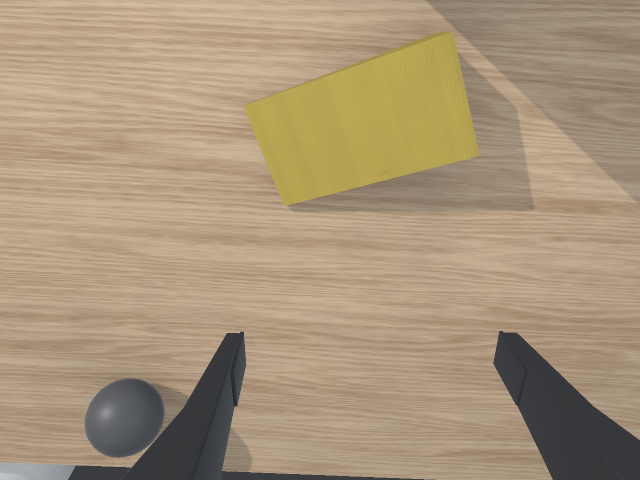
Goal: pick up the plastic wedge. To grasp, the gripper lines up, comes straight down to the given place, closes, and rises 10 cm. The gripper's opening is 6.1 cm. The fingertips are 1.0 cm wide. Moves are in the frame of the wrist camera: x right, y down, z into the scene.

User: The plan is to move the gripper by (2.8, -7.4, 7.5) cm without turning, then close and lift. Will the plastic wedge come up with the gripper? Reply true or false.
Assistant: false

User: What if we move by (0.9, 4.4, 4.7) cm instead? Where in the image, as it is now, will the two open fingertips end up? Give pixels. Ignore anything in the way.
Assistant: (293, 442) and (469, 441)

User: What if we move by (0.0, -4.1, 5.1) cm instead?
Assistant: (269, 199) and (440, 199)

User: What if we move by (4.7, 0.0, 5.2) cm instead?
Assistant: (401, 313) and (571, 312)

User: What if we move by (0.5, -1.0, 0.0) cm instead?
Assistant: (267, 307) and (518, 306)

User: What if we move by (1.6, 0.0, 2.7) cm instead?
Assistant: (313, 326) and (515, 326)

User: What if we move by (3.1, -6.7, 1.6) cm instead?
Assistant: (364, 94) and (584, 94)

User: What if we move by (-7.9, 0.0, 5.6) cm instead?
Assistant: (55, 311) and (222, 311)
